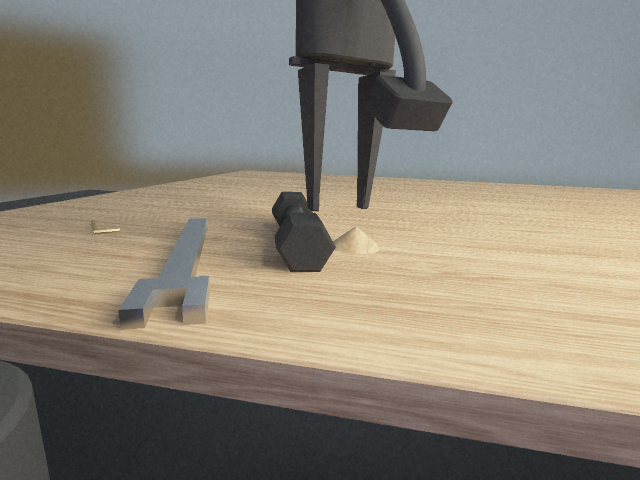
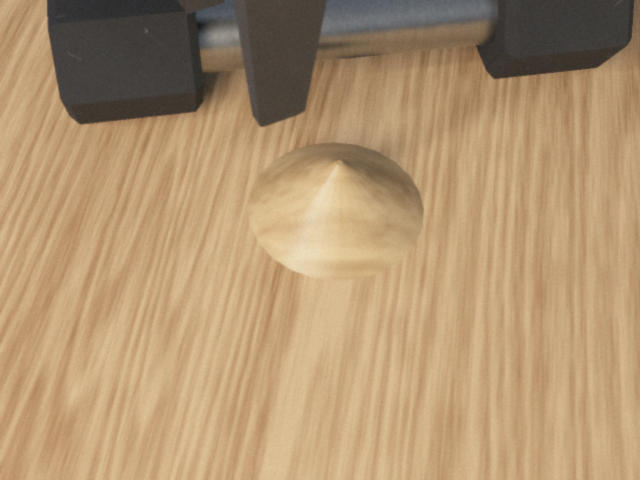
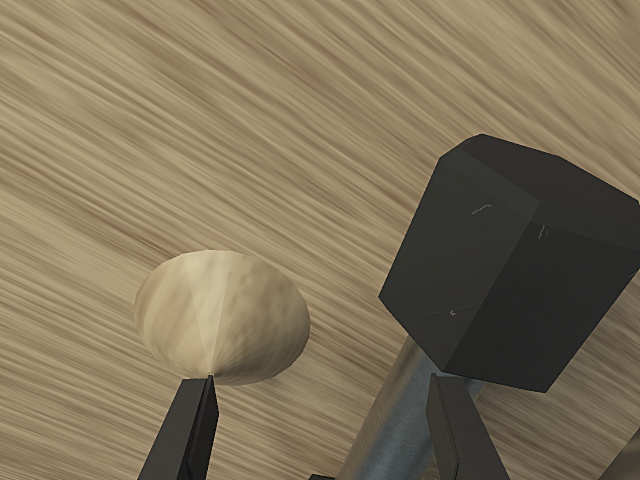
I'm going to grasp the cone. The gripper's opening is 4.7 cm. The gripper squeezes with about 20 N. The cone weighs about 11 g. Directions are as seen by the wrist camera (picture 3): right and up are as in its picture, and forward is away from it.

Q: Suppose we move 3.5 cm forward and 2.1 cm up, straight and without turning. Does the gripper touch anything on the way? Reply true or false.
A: true
